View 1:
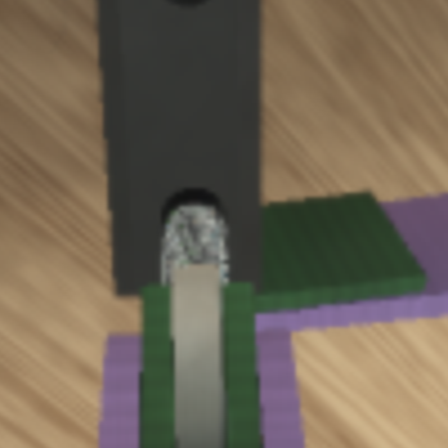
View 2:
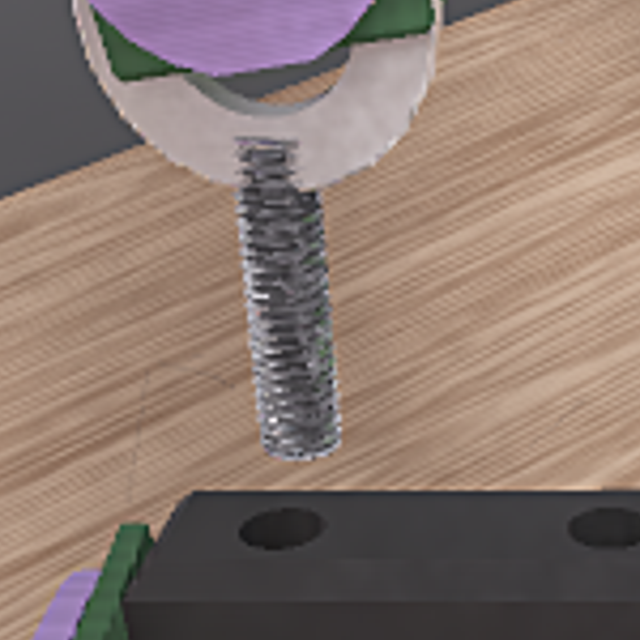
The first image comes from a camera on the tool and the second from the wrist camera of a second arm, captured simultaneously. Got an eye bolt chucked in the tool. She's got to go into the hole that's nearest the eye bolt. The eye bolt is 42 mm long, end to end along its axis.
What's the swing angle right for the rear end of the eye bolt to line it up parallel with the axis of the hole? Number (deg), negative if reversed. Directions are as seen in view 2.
-2
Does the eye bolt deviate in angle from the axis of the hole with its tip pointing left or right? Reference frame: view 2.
left
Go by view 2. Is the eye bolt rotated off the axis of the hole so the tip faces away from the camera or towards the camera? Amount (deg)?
away, 1°
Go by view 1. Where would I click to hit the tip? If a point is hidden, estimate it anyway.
(195, 230)
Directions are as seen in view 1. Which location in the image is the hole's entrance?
(193, 216)
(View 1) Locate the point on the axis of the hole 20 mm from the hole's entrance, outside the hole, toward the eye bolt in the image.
(195, 324)
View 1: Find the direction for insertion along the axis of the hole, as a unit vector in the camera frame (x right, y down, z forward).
[0.00, -0.58, 0.81]
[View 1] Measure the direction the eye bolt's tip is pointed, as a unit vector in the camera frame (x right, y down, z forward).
[0.00, -0.55, 0.83]
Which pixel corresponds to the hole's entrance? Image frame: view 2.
(282, 528)
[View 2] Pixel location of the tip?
(302, 445)
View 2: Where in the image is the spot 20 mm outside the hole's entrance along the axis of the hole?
(245, 277)
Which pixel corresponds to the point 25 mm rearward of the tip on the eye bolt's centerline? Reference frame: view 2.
(269, 98)
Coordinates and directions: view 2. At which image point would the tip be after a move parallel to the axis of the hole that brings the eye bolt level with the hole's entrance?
(313, 529)
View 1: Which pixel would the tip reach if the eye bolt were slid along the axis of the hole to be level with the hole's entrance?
(194, 195)
